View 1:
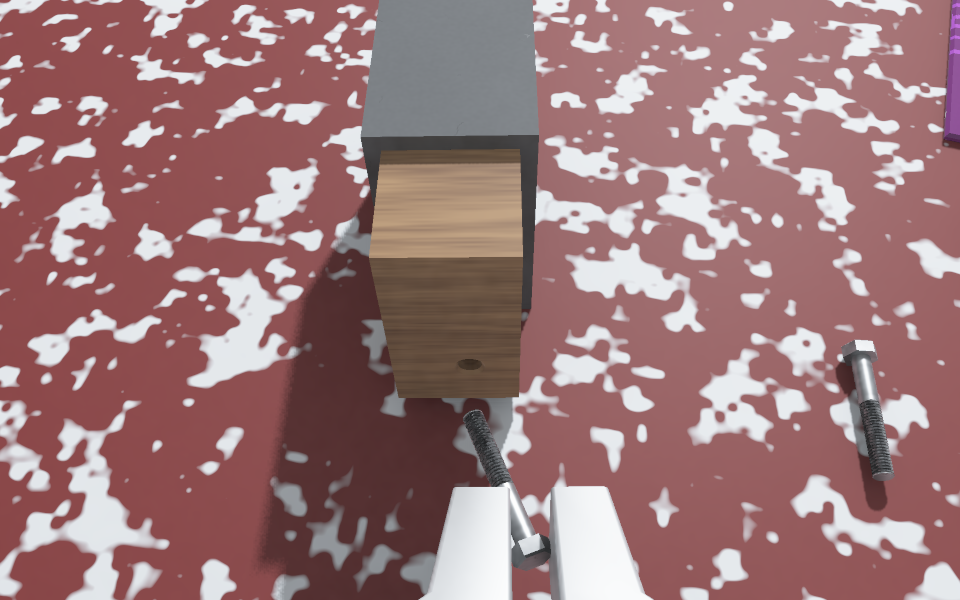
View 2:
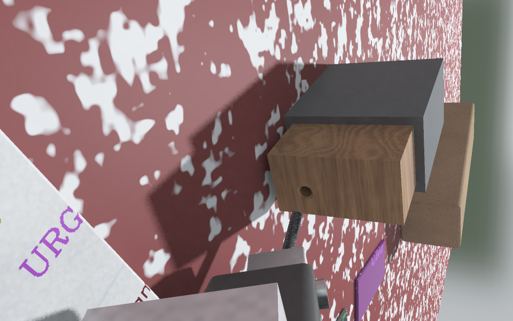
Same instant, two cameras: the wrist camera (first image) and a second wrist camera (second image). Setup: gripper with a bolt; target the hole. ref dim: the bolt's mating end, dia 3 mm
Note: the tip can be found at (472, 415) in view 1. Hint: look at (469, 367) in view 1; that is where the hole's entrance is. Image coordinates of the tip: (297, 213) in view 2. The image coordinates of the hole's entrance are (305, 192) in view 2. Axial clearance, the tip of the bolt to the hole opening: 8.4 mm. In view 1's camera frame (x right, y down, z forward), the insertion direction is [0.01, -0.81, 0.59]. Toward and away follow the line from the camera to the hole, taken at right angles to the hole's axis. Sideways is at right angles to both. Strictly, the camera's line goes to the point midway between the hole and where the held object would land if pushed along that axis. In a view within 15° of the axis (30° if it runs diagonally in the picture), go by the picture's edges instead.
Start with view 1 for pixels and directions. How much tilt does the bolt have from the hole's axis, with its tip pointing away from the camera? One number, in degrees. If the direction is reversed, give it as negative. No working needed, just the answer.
5

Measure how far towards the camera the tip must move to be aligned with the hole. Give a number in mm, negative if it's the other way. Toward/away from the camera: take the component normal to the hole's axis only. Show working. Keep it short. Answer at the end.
View 1: tip at (472, 415), hole at (469, 367)
View 2: tip at (297, 213), hole at (305, 192)
Let g be the gap along the axis, d the offset away from view 1's camera, and s the offset to the right in view 1
s ≈ 0.5 mm
In view 1 it looks 6.7 mm out along the axis: 0.86 g + 0.52 d = 6.7
In view 2 it looks 1.1 mm across the axis (right is positive): -0.85 d + 0.53 s = 1.1
Solving: g = 8.4 mm, d = -1.0 mm
Answer: -1.0

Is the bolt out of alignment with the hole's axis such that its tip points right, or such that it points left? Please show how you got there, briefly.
Tip at (472, 415)
20 mm back along its center line: (528, 544)
If it were straight, that would be at (470, 559)
The difference has a component of 57.7 px right
At about 8.06 px/mm, that's 57.7 / 8.06 = 7.2 mm
Its back end leans asin(7.2 / 20) = 21° that way, so its tip points left
Answer: left
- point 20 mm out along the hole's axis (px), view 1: (467, 497)
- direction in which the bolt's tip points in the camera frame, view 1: [-0.35, -0.71, 0.61]
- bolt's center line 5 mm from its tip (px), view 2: (293, 230)
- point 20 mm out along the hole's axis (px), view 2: (275, 240)
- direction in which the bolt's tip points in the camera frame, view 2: [0.28, -0.78, 0.56]
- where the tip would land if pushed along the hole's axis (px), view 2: (308, 194)
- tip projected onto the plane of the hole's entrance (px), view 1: (473, 363)
